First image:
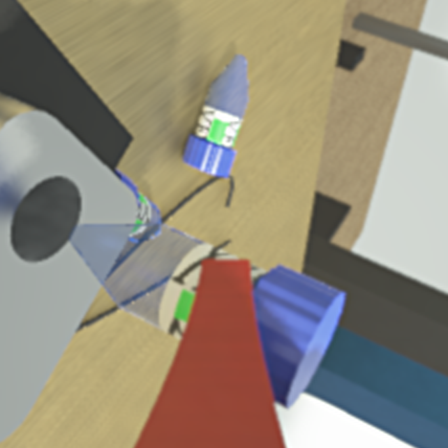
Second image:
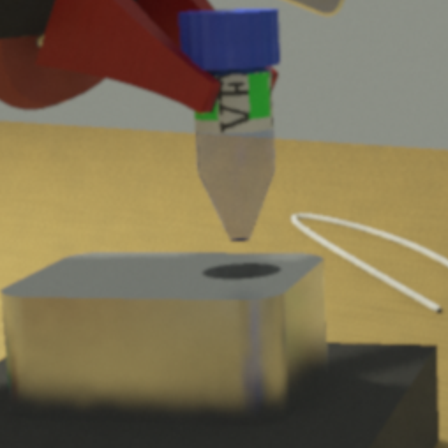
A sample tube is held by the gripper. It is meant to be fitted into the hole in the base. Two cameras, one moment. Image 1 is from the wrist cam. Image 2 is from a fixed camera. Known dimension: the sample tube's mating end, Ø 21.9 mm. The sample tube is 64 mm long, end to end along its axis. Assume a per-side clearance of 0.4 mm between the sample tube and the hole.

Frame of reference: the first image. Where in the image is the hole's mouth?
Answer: (48, 220)
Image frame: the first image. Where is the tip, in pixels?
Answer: (77, 234)
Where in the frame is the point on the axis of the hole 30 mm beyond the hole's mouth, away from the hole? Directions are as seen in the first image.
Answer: (150, 269)
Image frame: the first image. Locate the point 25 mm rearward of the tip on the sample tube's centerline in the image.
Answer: (164, 276)
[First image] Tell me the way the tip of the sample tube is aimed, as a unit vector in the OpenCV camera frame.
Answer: [-0.89, -0.41, 0.22]
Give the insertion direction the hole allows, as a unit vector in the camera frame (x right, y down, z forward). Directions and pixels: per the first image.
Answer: [-0.89, -0.41, 0.22]
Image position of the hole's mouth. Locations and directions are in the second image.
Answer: (241, 271)
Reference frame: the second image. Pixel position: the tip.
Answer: (240, 240)
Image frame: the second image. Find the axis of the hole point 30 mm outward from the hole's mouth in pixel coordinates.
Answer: (236, 166)
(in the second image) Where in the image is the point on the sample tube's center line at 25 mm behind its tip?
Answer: (235, 151)
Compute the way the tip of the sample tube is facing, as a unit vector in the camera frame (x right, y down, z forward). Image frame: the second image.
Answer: [0.04, 0.98, 0.20]
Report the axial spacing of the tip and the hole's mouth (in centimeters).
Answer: 0.90
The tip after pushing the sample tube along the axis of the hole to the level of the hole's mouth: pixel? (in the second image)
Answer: (241, 271)
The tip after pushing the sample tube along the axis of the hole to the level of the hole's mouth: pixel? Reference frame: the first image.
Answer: (48, 220)
